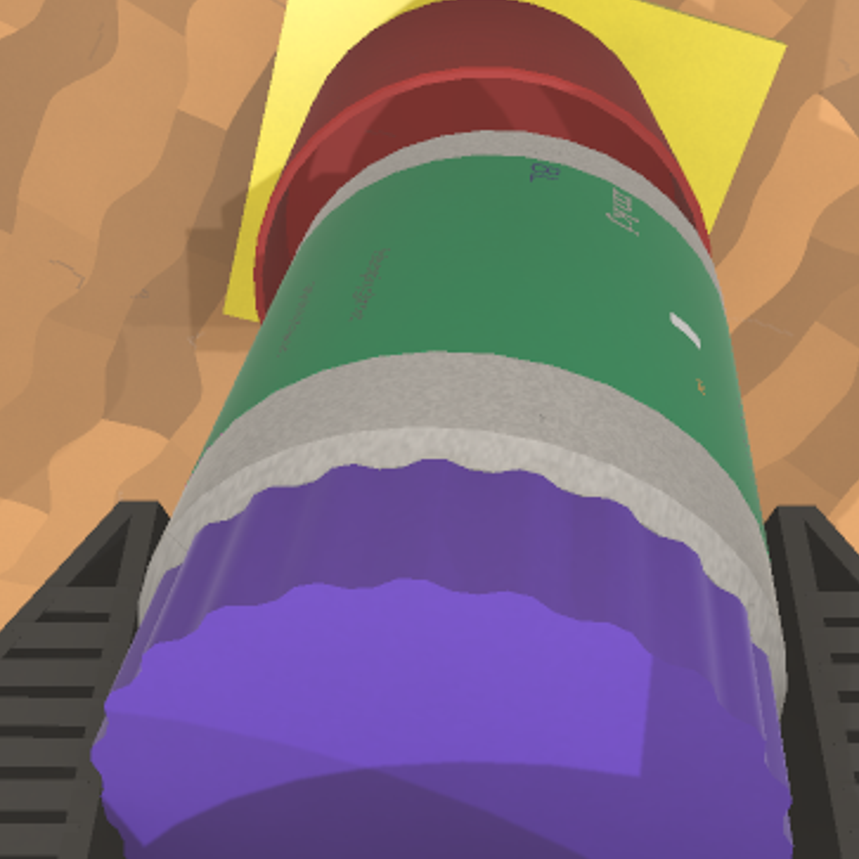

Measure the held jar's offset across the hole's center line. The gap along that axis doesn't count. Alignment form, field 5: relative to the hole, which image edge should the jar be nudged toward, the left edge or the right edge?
Left edge

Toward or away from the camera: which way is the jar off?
Away from the camera

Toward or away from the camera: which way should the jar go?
Toward the camera

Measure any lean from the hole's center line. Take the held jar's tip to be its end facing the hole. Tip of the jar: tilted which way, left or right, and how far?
6° to the right

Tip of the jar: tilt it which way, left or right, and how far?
6° to the left

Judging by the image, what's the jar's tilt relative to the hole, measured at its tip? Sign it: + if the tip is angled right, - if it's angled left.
6°

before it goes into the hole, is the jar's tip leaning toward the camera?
yes

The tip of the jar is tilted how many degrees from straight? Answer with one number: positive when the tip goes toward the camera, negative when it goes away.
+5°
